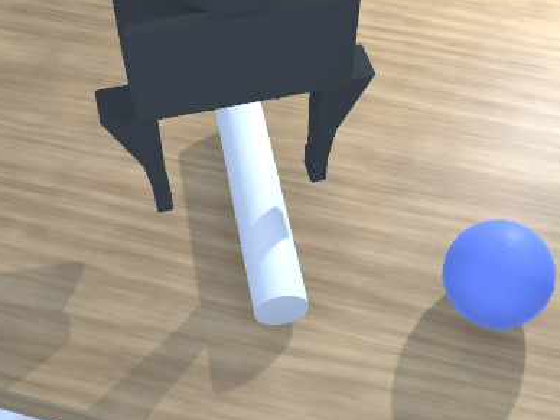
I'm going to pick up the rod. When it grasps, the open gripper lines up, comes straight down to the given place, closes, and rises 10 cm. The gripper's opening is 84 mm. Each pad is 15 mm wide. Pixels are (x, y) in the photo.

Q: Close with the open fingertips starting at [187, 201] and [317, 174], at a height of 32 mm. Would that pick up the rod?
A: No
